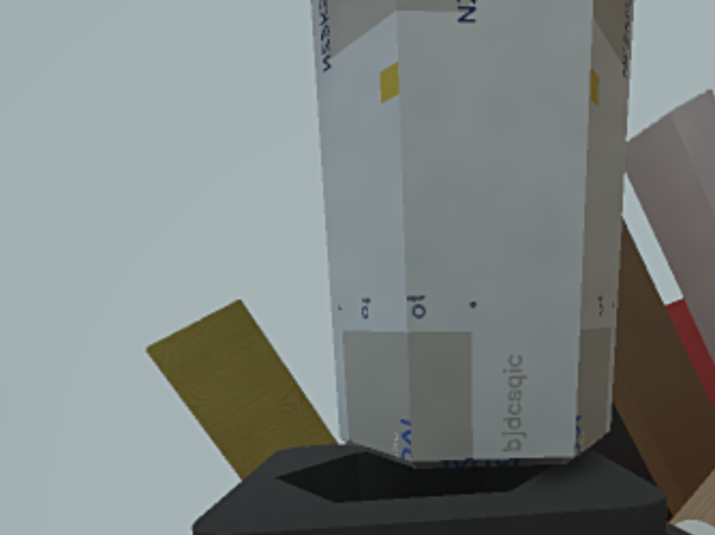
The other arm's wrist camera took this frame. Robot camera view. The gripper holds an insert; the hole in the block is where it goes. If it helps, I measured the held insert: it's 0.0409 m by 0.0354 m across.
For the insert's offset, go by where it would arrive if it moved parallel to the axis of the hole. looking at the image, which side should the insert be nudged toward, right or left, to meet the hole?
left

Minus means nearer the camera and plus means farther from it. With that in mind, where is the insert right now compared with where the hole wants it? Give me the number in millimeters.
+3.7 mm

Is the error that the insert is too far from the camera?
Yes

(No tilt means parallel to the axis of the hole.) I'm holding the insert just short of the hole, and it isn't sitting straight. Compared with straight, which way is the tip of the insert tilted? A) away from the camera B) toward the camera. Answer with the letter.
A

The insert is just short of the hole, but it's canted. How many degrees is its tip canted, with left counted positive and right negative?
+2°

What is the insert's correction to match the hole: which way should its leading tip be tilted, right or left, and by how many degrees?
Right, 2 degrees
